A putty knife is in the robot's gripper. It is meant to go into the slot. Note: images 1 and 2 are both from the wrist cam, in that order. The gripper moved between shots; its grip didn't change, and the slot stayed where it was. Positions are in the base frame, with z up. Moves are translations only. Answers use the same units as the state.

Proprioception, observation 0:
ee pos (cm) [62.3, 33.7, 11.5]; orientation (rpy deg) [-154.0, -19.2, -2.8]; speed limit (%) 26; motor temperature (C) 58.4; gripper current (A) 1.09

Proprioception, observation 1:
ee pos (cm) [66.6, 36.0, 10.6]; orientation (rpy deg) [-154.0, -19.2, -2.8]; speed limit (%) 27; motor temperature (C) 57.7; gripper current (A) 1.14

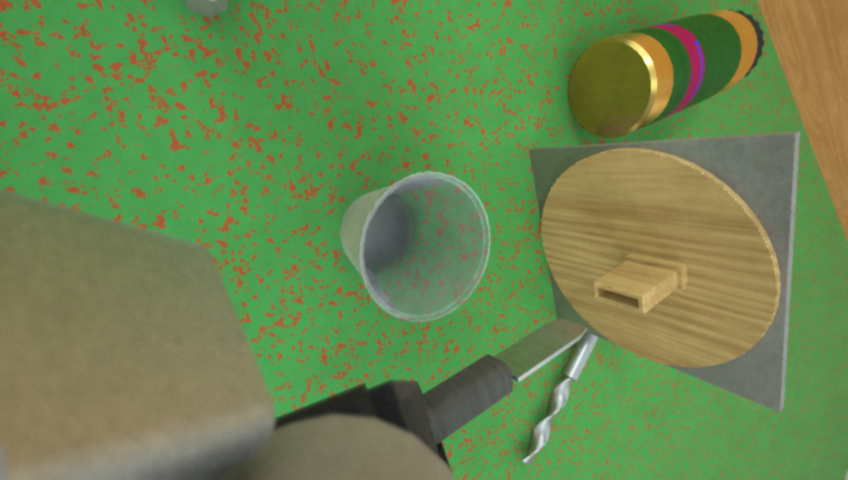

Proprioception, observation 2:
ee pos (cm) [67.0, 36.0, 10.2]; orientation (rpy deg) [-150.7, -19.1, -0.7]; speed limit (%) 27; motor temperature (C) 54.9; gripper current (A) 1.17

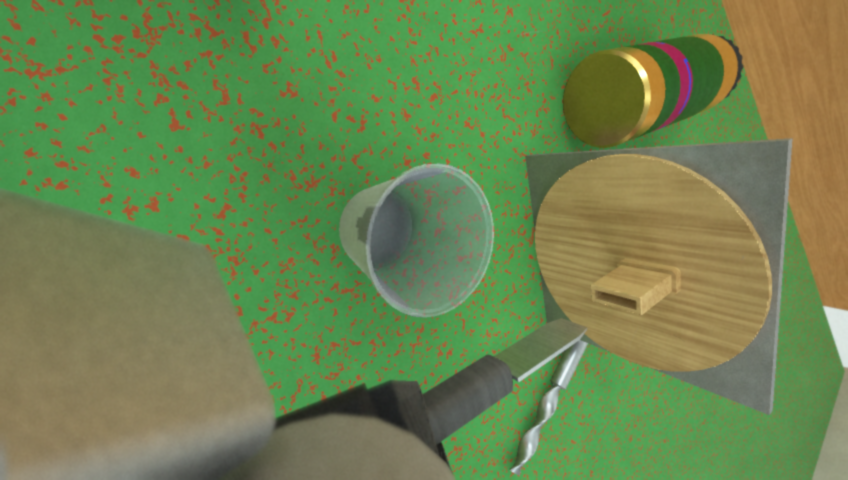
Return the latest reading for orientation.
[-150.7, -19.1, -0.7]
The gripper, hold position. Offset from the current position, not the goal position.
[0.0, 0.0, 0.0]
